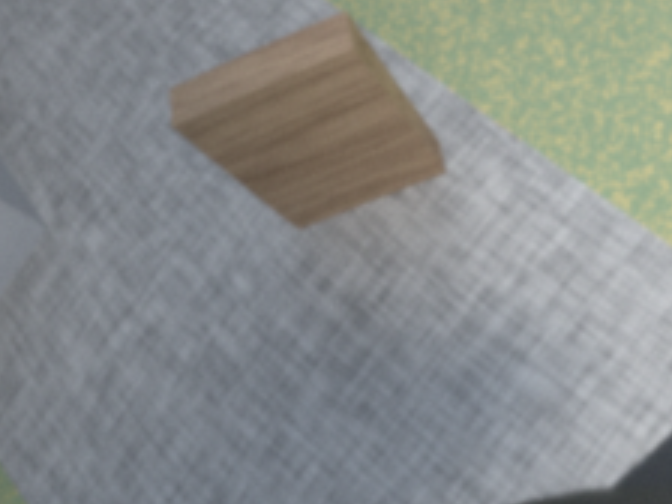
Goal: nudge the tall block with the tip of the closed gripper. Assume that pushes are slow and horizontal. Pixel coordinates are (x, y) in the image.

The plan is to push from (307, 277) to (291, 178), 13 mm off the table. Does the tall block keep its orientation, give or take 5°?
No
